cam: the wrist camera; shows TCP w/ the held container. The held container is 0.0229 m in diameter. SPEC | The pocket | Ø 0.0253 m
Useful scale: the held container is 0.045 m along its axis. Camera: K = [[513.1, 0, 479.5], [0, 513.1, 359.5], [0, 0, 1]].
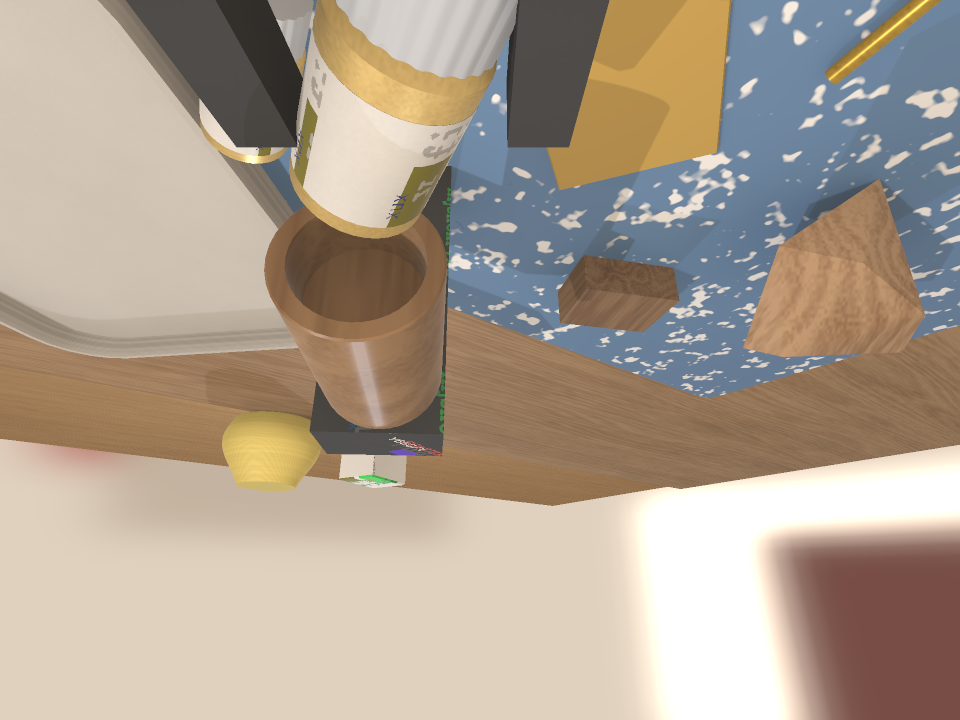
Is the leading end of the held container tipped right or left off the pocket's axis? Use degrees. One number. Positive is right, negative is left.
-20
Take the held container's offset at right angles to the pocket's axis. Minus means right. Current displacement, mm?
-3 mm
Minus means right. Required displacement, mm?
3 mm
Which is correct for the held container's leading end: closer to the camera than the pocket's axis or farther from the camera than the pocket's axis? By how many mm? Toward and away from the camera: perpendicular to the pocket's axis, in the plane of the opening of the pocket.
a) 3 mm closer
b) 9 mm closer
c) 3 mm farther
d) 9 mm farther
d
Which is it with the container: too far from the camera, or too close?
Too far from the camera, 9 mm.
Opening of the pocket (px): (357, 260)
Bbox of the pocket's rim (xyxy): [284, 205, 427, 322]
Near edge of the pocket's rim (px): (369, 320)
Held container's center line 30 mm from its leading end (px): (411, 34)
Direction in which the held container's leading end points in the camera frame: [-0.42, 0.38, 0.82]
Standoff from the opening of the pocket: 8 mm
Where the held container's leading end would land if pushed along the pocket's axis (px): (362, 218)
